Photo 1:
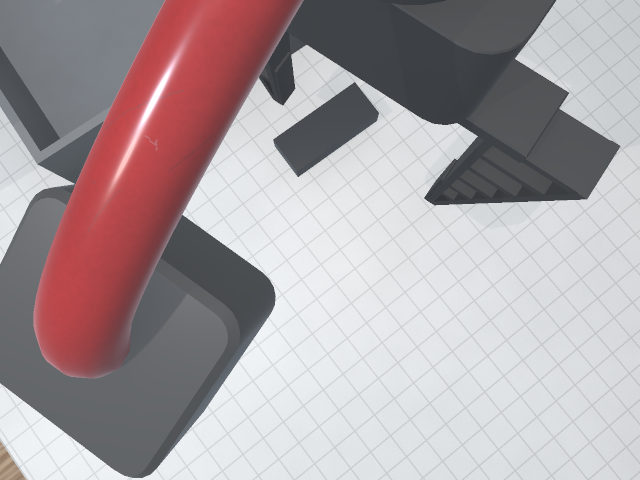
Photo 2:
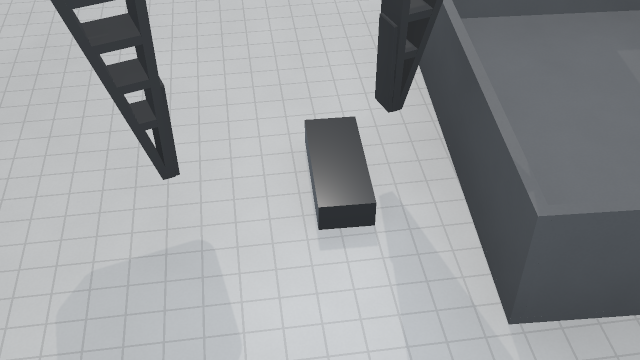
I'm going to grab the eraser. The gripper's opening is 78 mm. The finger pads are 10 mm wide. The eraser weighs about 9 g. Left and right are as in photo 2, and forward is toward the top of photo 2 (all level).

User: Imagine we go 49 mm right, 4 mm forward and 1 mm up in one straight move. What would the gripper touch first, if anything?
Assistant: The tray
